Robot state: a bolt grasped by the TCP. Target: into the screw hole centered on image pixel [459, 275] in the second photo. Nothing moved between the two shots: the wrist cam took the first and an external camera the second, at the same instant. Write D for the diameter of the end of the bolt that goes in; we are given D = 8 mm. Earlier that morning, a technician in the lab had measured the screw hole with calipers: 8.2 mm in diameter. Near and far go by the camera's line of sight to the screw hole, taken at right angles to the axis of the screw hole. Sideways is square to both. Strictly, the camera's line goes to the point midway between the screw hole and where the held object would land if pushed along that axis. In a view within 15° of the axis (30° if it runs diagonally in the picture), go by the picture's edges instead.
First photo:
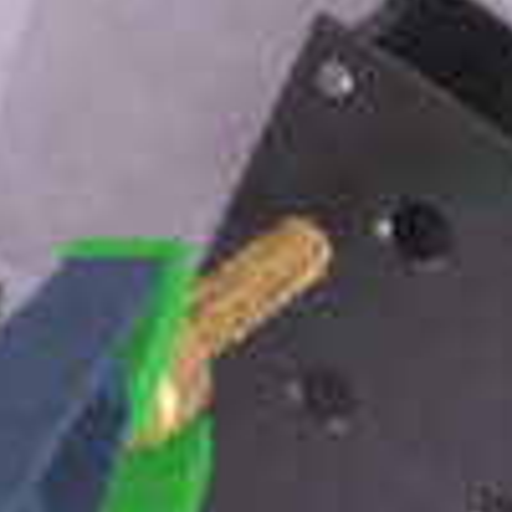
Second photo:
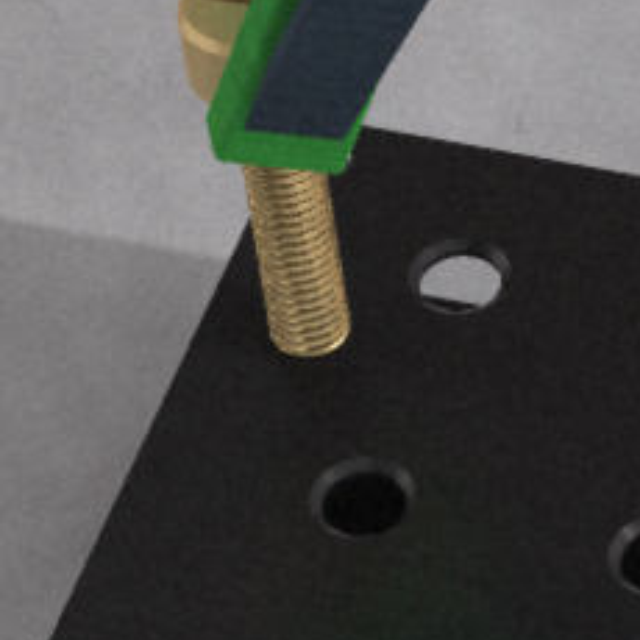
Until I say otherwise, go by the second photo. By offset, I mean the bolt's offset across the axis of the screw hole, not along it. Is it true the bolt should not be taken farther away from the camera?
No
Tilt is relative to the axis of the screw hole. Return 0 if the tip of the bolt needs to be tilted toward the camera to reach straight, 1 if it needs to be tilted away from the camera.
1
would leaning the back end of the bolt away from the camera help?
no
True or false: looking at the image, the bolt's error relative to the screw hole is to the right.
False
